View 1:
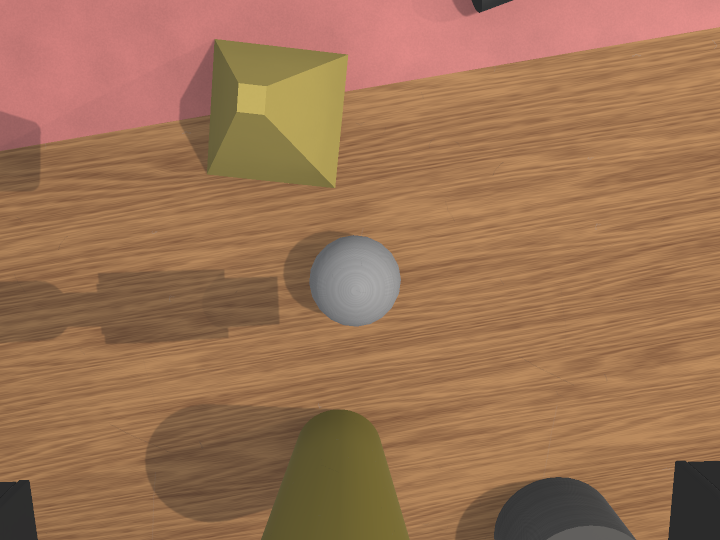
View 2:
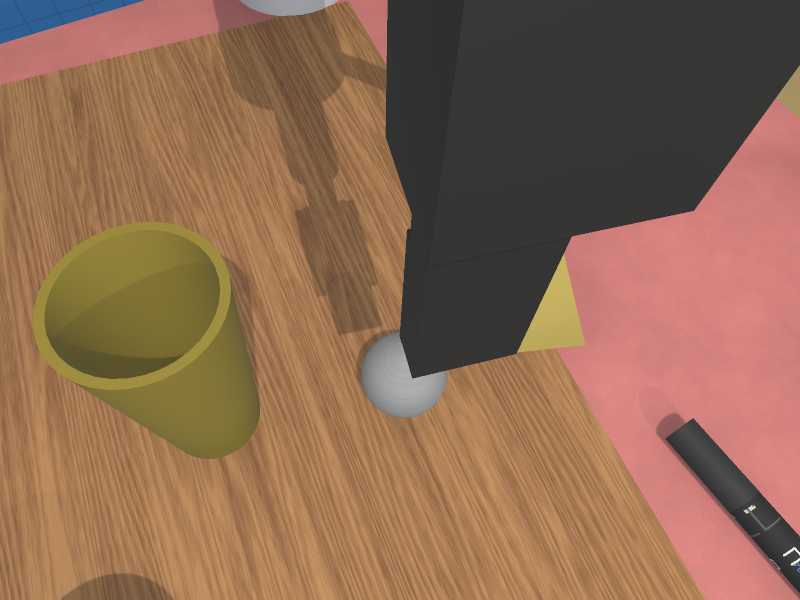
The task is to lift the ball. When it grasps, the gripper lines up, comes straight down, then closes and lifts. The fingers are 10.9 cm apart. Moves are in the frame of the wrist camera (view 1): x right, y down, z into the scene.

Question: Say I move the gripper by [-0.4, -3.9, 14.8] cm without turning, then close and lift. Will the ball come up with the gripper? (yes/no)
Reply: yes

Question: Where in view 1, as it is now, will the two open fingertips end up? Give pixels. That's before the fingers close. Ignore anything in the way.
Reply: [223, 284] and [473, 278]

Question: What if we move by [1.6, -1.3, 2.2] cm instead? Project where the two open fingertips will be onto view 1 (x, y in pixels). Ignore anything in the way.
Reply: [175, 423] and [689, 409]

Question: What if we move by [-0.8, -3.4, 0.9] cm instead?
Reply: [24, 330] and [599, 315]
